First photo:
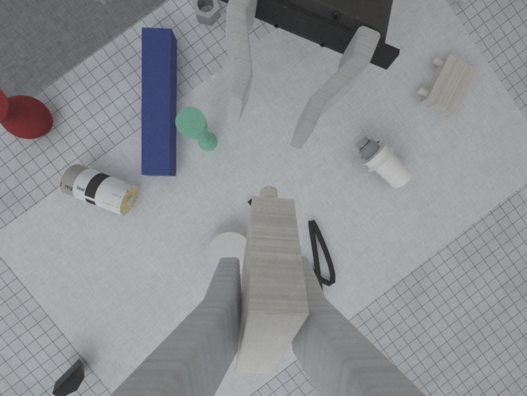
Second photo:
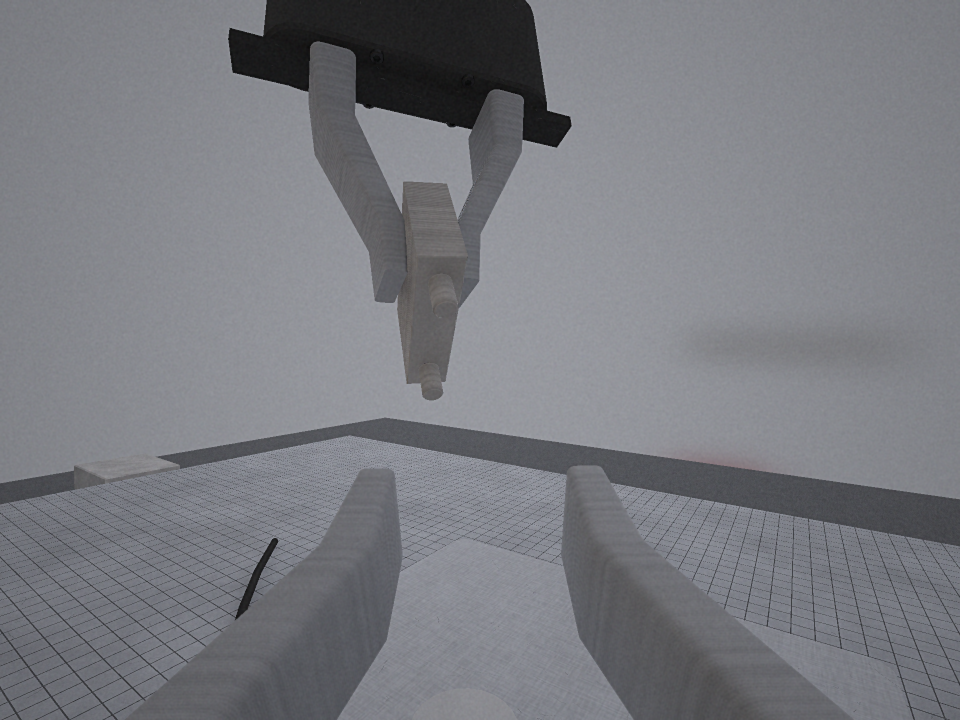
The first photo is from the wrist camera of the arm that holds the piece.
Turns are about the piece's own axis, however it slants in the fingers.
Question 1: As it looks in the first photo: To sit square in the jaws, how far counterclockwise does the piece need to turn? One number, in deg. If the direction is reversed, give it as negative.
7.9
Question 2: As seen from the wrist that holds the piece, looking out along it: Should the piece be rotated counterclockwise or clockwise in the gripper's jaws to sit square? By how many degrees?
7.9° counterclockwise
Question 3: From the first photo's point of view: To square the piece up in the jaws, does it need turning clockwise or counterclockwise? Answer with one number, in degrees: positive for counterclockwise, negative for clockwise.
7.9
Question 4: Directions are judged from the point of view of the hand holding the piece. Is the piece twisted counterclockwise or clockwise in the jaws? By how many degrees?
7.9° clockwise
